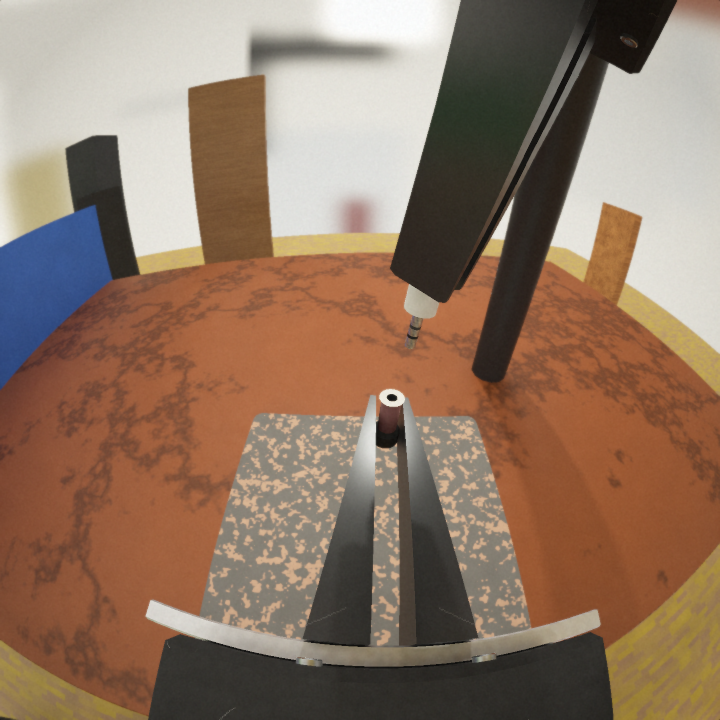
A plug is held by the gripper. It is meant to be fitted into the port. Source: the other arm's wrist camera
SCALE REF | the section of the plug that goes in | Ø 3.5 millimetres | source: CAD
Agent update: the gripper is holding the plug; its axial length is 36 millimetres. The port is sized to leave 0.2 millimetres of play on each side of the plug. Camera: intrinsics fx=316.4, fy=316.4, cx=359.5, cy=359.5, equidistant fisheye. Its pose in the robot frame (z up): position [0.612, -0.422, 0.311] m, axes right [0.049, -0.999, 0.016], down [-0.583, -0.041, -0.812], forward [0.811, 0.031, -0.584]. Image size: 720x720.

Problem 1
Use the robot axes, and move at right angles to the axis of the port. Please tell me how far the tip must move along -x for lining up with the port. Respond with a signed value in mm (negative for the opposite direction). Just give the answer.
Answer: 1.6
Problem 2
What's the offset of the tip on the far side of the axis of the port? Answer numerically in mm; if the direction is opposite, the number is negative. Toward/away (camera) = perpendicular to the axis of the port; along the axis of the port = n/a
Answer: 2.0
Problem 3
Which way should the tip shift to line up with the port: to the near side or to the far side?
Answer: near side
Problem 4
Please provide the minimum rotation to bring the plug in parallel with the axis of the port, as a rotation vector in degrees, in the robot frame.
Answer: [-4, 4, 0]
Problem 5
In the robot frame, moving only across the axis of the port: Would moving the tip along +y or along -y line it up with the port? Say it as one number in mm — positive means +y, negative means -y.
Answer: 3.0
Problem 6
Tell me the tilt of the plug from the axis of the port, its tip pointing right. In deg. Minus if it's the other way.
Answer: -5
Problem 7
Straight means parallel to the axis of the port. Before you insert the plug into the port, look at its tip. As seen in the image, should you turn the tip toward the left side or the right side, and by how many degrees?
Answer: The right side, 5 degrees
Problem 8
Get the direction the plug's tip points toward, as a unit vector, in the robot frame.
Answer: [0.09, 0.12, -0.99]
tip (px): (409, 346)
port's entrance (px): (392, 397)
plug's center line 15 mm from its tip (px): (420, 306)
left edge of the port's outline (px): (386, 396)
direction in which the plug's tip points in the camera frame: [-0.13, 0.75, 0.65]
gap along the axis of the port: 20.8 mm
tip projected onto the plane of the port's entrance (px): (400, 395)
